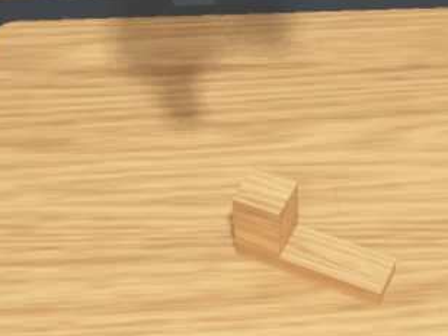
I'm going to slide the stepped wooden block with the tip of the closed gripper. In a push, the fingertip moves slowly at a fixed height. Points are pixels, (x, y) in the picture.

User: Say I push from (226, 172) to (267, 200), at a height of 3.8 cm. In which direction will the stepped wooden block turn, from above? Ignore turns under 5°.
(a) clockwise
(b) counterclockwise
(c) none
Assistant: c
